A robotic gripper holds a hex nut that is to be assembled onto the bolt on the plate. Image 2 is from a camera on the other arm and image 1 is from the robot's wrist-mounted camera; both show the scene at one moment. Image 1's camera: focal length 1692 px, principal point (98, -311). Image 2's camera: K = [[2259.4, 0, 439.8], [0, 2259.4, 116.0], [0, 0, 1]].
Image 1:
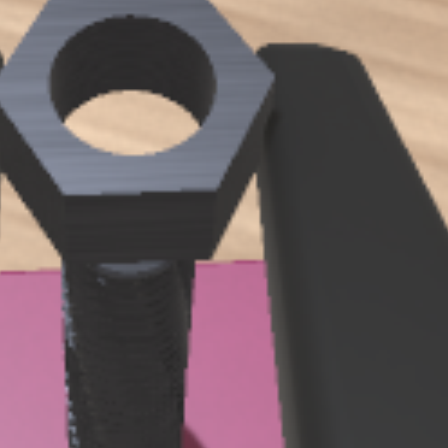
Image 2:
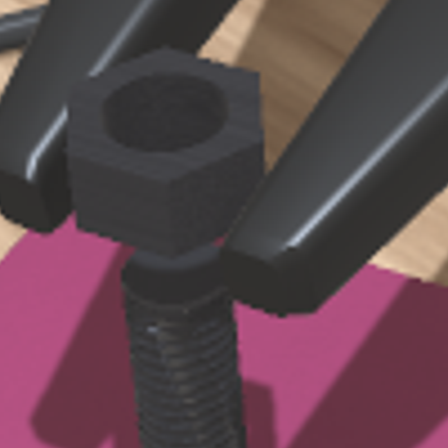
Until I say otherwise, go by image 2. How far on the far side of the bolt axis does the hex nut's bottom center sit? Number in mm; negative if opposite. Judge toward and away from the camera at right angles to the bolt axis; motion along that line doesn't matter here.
1
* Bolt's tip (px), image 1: (128, 214)
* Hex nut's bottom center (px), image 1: (131, 157)
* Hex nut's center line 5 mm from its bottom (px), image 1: (132, 103)
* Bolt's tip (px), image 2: (176, 269)
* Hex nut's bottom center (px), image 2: (172, 191)
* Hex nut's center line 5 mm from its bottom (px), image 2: (167, 133)
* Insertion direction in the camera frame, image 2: [0.00, 0.79, 0.61]
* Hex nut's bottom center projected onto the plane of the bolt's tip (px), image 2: (180, 263)
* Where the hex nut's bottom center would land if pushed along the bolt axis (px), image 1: (129, 223)
